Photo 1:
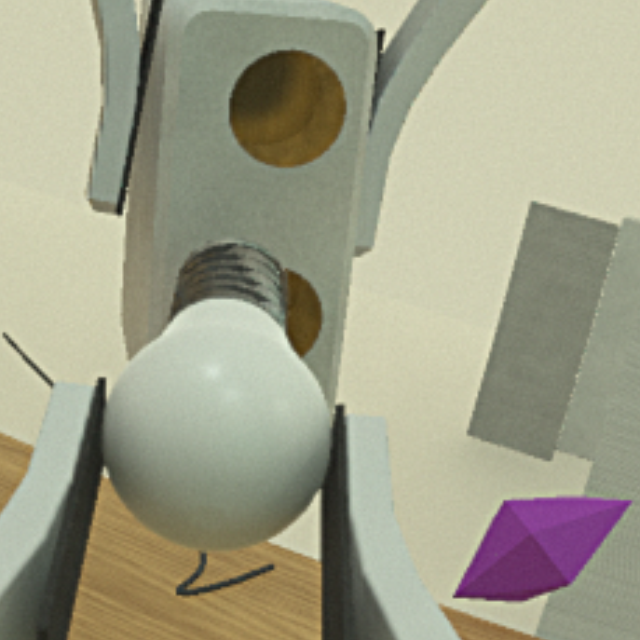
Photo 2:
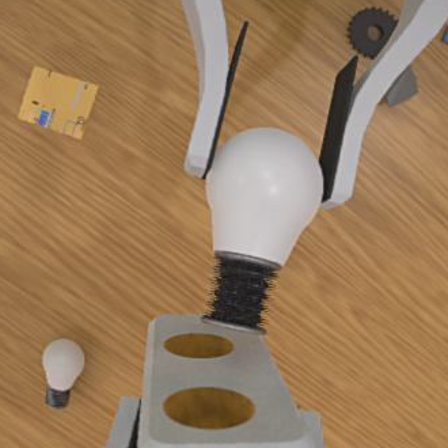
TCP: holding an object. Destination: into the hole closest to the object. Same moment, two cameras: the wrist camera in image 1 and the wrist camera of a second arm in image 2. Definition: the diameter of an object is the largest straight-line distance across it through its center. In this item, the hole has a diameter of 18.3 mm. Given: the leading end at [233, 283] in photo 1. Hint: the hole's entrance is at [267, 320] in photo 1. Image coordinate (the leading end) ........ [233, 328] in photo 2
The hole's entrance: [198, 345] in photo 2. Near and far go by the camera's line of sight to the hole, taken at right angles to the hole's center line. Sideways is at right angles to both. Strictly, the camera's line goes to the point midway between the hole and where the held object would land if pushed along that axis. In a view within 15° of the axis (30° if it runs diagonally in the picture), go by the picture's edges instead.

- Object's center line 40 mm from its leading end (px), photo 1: [213, 463]
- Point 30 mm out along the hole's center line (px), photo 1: [308, 400]
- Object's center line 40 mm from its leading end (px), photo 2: [268, 166]
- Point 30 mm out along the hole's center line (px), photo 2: [203, 228]
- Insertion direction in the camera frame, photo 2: [-0.07, 0.95, 0.31]
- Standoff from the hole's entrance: 7.6 mm
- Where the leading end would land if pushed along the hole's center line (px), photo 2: [231, 358]
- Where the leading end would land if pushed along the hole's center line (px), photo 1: [225, 267]
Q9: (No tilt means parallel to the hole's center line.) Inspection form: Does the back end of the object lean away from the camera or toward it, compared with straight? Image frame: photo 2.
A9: The back end leans 15° away from the camera.
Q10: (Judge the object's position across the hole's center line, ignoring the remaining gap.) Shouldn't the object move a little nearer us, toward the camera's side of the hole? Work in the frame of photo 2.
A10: No
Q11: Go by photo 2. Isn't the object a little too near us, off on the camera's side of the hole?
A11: Yes
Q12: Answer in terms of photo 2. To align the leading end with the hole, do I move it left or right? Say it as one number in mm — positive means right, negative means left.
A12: -8.2
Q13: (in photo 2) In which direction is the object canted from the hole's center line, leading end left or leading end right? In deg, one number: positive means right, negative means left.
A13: -9
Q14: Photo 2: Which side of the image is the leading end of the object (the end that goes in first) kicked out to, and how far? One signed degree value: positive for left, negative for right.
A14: 9°
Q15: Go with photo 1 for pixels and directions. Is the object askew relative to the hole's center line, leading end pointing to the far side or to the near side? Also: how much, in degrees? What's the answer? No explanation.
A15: Near side, 7 degrees
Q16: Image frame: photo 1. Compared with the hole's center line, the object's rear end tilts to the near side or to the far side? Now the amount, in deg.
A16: Far side, 7 degrees
